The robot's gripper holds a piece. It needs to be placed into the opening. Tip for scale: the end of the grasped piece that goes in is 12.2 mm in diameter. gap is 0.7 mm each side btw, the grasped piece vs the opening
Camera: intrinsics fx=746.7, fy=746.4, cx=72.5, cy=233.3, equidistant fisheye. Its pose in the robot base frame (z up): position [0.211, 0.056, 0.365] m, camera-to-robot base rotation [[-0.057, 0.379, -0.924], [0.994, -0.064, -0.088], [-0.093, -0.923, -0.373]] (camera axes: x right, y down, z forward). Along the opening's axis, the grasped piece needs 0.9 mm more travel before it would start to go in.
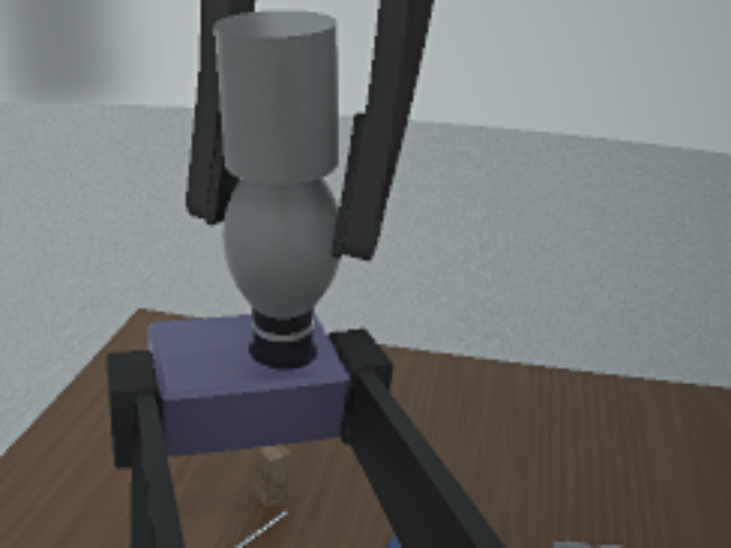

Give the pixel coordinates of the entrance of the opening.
x=283, y=348
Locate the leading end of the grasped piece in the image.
x=282, y=350
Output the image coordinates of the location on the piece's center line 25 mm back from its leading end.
x=283, y=242
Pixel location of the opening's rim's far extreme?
x=284, y=330
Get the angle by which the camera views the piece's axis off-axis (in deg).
53
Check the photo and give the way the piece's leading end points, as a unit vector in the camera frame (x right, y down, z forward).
[0.14, 0.88, 0.46]
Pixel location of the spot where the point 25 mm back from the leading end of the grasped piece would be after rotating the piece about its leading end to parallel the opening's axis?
x=290, y=239
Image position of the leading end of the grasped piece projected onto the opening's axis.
x=283, y=345
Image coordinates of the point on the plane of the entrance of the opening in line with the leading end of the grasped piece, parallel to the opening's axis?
x=282, y=354
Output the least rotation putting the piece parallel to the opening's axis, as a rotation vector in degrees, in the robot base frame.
[-4, -2, 0]
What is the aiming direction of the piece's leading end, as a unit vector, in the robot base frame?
[-0.10, 0.04, -0.99]
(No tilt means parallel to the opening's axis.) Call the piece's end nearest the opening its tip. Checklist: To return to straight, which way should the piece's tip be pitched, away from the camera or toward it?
The tip should be pitched 3° toward the camera.
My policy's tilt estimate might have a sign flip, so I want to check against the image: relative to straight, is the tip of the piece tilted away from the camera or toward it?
The tip is tilted away from the camera.
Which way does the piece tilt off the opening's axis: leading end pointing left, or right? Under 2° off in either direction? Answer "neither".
right
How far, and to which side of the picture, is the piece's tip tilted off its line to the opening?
3° to the right
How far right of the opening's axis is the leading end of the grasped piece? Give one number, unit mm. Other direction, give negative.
0
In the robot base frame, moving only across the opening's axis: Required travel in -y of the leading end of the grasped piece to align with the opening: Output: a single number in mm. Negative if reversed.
-1
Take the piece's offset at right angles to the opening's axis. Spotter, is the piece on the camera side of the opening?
Yes
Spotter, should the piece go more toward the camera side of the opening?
No
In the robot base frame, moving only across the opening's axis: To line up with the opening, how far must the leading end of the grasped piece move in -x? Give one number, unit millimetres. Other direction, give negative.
2
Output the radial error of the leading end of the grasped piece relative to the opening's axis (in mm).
2
